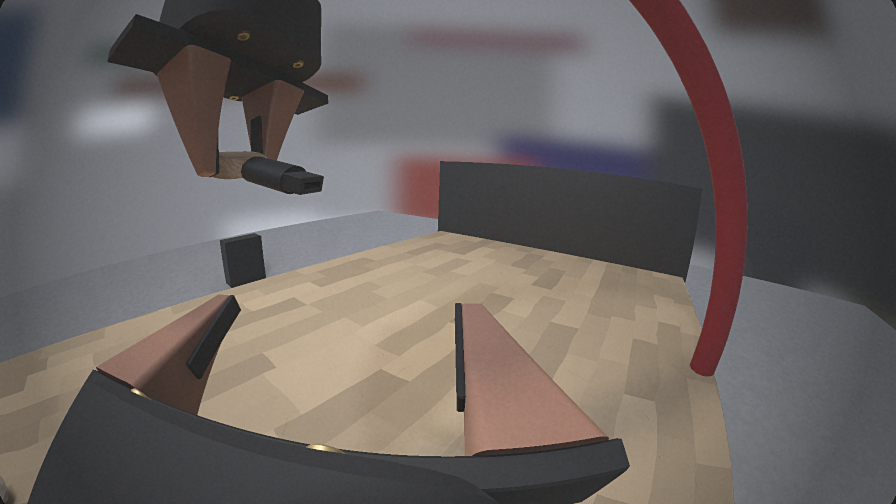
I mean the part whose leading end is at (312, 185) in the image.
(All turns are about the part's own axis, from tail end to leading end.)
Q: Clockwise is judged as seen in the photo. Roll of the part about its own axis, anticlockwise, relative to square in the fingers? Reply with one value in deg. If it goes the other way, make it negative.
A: +6

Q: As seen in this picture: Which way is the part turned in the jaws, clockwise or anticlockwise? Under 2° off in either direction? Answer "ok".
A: anticlockwise

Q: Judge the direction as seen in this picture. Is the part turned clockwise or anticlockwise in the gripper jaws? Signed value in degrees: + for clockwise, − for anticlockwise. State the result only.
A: -6
